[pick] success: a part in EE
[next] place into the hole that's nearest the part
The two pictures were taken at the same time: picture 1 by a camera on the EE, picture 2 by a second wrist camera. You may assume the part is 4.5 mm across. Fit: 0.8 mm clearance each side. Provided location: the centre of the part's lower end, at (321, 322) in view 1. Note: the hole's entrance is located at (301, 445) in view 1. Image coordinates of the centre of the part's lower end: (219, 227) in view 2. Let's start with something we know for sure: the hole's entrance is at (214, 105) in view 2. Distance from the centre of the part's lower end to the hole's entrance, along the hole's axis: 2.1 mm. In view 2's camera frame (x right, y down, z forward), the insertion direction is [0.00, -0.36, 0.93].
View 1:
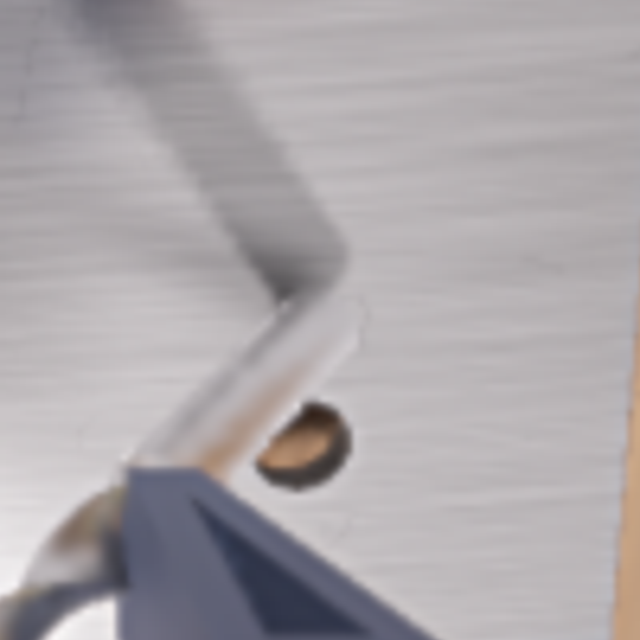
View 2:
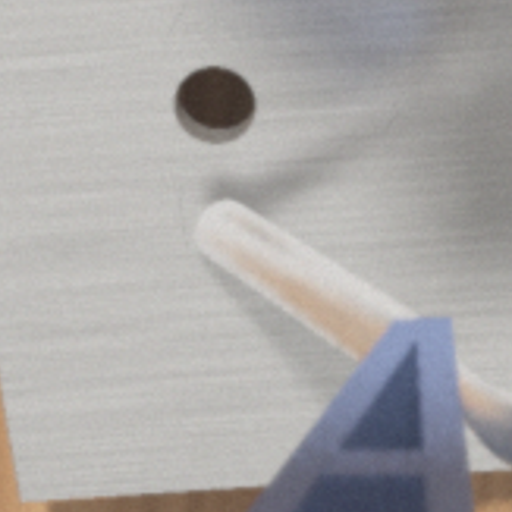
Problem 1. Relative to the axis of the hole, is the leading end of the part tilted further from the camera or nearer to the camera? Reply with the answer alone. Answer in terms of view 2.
Further
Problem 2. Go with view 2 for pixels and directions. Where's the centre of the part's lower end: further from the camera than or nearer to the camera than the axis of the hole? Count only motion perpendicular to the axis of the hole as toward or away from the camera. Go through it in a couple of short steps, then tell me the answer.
View 2: leading end at (219, 227), hole at (214, 105)
View 1: leading end at (321, 322), hole at (301, 445)
Let g be the gap along the axis, d the offset away from view 2's camera, and s the offset to the right in view 2
s ≈ 2.3 mm
In view 2 it looks 8.6 mm out along the axis: 0.34 g + 0.94 d - 0.03 s = 8.6
In view 1 it looks -5.5 mm out along the axis: 0.5 g - 0.6 d - 0.62 s = -5.5
Solving: g = 2.0 mm, d = 8.5 mm
=> Further
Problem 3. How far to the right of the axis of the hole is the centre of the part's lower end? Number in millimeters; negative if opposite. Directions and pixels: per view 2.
+2.3
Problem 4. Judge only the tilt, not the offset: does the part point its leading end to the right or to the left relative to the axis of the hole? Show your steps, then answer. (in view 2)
Leading end at (219, 227)
30 mm back along its center line: (460, 386)
If it were straight, that would be at (176, 436)
The difference has a component of 270.1 px to the right
At about 17.0 px/mm, that's 270.1 / 17.0 = 15.9 mm
Its rear end leans asin(15.9 / 30) = 32° that way, so its leading end points to the left
=> Left
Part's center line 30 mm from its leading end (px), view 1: (107, 543)
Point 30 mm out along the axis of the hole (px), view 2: (169, 282)
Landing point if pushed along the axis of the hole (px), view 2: (222, 215)
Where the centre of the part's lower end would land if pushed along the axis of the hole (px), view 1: (312, 308)
